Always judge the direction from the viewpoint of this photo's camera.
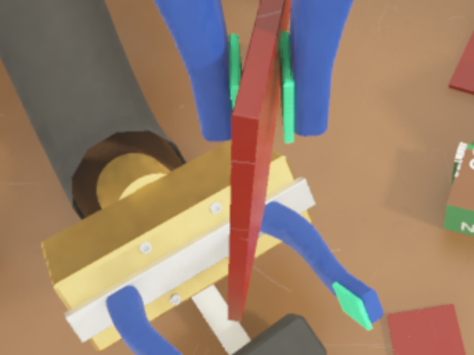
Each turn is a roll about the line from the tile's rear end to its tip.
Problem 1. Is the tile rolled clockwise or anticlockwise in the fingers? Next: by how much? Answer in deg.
Clockwise, 13.2 deg
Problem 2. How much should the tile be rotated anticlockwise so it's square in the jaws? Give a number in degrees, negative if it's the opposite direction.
13.2
